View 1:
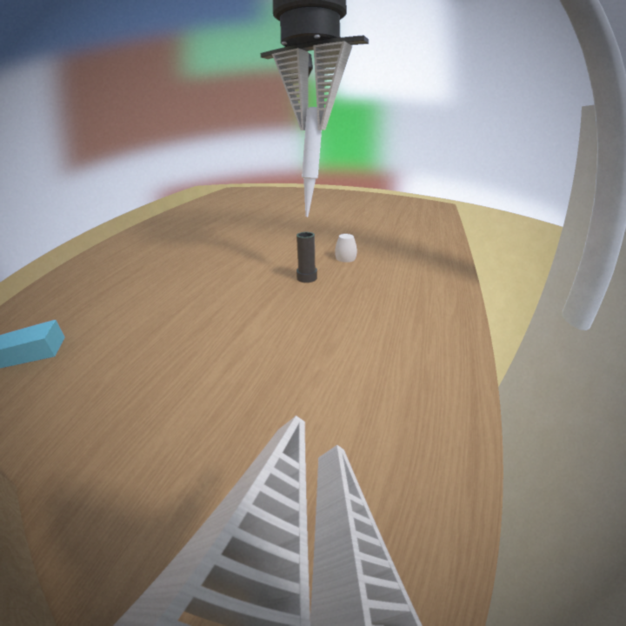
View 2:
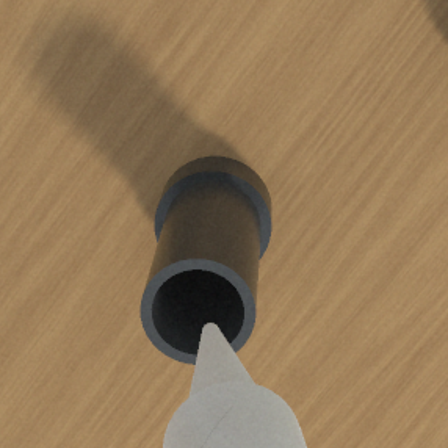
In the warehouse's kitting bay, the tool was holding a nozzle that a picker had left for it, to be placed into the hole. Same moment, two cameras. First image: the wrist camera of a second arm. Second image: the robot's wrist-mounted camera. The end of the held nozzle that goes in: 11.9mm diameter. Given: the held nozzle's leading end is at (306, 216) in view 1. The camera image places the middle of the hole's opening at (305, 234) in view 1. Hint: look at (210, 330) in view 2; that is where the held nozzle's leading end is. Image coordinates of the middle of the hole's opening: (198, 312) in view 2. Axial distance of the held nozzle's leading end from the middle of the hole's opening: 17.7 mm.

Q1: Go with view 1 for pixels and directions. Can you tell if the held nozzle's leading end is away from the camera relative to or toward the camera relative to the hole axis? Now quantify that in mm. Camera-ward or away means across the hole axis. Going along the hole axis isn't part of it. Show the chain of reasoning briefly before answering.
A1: View 1: tip at (306, 216), hole at (305, 234)
View 2: tip at (210, 330), hole at (198, 312)
Let g be the gap along the axis, d the offset away from view 1's camera, and s the offset to the right in view 1
s ≈ 2.0 mm
In view 1 it looks 18.6 mm out along the axis: 0.94 g + 0.33 d = 18.6
In view 2 it looks 2.3 mm out along the axis: 0.42 g - 0.91 d + 0.04 s = 2.3
Solving: g = 17.8 mm, d = 5.8 mm
So: away, 5.8 mm
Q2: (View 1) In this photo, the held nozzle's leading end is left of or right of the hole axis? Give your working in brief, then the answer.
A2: Tip at (306, 216), hole at (305, 234)
Gap along the axis ≈ 17.7 mm
Pushed straight in, it lands at (307, 232)
Its miss has a component of 1.9 px right
Scale that way ≈ 0.98 px/mm
Offset = 1.9 / 0.98 = 1.9 mm
So: right
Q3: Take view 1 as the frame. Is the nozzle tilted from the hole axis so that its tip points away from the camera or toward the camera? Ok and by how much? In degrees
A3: toward, 7 degrees
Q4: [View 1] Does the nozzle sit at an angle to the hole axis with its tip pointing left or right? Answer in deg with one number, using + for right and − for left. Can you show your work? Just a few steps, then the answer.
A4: Tip at (306, 216)
50 mm back along its center line: (310, 167)
If it were straight, that would be at (305, 167)
The difference has a component of 5.2 px right
At about 1.04 px/mm, that's 5.2 / 1.04 = 5.0 mm
Its tail end leans asin(5.0 / 50) = 6° that way, so its tip points left
So: -6
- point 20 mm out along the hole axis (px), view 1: (304, 215)
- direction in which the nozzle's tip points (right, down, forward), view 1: [-0.07, 0.89, 0.45]
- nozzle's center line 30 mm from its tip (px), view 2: (226, 411)
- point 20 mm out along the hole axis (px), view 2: (188, 369)
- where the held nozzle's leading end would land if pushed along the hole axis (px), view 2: (217, 283)
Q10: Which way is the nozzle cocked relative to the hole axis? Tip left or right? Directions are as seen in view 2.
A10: left
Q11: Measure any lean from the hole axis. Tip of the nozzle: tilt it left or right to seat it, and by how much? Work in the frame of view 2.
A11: Right by 6°
